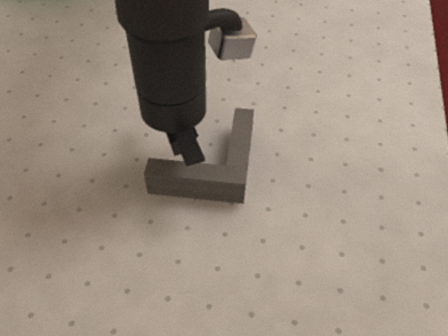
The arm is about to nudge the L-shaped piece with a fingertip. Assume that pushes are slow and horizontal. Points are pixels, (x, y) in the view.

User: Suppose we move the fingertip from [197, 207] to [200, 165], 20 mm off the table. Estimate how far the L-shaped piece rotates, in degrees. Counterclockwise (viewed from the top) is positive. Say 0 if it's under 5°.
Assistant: -17

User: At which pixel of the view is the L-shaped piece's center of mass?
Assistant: [216, 164]
